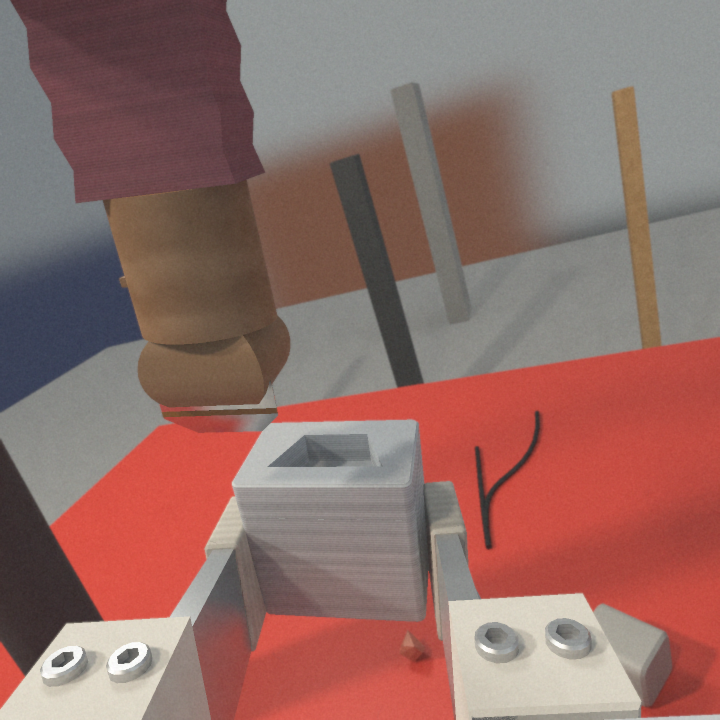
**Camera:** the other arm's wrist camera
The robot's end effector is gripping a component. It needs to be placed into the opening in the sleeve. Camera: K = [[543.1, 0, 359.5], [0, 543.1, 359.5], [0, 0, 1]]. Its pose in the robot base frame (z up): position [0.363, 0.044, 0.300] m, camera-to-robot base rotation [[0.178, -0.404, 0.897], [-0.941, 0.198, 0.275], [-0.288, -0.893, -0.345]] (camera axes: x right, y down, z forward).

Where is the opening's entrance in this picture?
(329, 449)
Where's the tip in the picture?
(235, 423)
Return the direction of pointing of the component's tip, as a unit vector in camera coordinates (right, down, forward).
[0.13, 0.90, 0.41]
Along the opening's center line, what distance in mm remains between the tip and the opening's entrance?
13.8 mm
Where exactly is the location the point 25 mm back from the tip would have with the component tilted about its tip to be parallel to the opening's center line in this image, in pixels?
(196, 267)
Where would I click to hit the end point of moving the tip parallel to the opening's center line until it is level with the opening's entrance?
(253, 494)
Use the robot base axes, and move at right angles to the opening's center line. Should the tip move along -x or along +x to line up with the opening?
+x
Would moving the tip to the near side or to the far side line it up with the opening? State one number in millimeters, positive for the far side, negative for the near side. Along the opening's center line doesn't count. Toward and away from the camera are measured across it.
7.9
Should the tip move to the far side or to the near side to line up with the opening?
far side
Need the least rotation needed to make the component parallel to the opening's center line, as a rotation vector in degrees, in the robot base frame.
[0, 0, 0]
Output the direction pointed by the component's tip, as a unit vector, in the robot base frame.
[0.02, 0.17, -0.99]
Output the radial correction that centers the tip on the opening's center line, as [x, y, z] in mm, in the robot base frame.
[13.0, -10.0, -1.5]
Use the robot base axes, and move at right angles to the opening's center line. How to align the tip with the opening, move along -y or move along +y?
-y
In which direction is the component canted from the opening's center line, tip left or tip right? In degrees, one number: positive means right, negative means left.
0
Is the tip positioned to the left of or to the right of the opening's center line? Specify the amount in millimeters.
14.4 mm left
